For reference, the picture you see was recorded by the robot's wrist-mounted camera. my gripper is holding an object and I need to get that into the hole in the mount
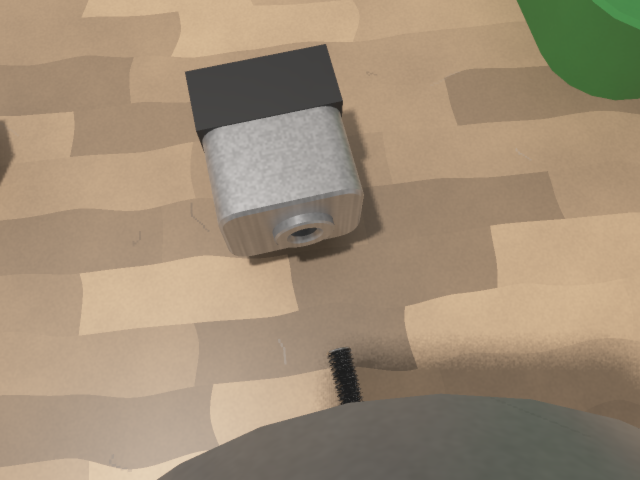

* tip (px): x=338, y=349
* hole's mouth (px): x=305, y=235
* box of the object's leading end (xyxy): [326, 346, 350, 353]
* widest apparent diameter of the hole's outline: 27 px
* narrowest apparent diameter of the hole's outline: 10 px
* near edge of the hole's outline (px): x=303, y=231
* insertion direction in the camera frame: [-0.23, -0.91, 0.34]
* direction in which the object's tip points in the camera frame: [-0.23, -0.92, 0.33]
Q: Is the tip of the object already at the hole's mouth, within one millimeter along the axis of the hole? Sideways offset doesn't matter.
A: no
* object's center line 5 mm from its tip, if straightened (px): x=345, y=376
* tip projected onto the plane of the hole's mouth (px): x=306, y=221
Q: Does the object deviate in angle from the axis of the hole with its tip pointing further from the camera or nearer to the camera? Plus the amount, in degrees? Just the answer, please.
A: nearer, 1°
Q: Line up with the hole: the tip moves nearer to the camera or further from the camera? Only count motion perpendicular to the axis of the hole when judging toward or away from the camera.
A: further
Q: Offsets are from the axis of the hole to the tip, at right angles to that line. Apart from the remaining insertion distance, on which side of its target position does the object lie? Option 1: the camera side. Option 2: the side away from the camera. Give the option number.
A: 1
